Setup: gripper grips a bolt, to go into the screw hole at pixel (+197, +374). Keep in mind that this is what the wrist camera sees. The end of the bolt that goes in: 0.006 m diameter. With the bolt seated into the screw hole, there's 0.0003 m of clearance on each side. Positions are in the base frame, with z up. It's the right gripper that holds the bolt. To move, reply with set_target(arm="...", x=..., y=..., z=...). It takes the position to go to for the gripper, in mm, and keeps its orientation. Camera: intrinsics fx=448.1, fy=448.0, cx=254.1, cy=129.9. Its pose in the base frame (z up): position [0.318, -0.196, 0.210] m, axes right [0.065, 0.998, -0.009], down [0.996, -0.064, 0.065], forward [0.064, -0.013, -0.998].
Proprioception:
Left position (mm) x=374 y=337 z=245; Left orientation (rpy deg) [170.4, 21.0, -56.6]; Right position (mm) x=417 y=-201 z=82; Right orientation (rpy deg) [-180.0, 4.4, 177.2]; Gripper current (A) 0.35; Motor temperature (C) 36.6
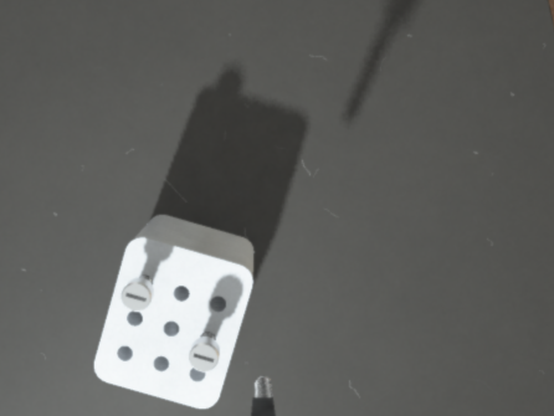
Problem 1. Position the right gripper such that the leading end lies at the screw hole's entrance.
set_target(arm="right", x=424, y=-228, z=62)
